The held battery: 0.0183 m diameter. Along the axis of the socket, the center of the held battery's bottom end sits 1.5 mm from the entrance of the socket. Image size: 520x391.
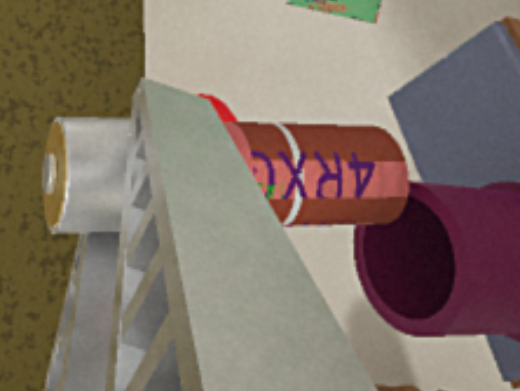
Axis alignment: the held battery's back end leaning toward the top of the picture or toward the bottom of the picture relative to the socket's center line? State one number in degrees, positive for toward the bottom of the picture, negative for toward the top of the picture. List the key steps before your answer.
Tip at [377, 173]
50 mm back along its center line: [138, 173]
If it were straight, that would be at [158, 149]
The difference has a component of 23.4 px toward the bottom of the picture
At about 6.21 px/mm, that's 23.4 / 6.21 = 3.8 mm
Its back end leans asin(3.8 / 50) = 4° that way, so its tip points toward the top of the picture
So: 4
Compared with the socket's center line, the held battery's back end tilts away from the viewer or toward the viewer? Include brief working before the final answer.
Tip at [377, 173]
50 mm back along its center line: [138, 173]
If it were straight, that would be at [158, 149]
The difference has a component of 21.3 px away from the viewer
At about 2.87 px/mm, that's 21.3 / 2.87 = 7.4 mm
Its back end leans asin(7.4 / 50) = 9° that way, so its tip points toward the viewer
So: away
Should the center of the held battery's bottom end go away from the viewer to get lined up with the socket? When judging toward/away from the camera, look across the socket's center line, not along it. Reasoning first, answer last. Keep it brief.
Tip at [377, 173], socket at [405, 255]
Gap along the axis ≈ 1.5 mm
Pushed straight in, it lands at [383, 174]
Its miss has a component of 18.3 px away from the viewer
Scale that way ≈ 4.14 px/mm
Offset = 18.3 / 4.14 = 4.4 mm
So: no
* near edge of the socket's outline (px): [455, 261]
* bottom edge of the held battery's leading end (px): [382, 223]
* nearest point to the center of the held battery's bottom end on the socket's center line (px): [400, 254]
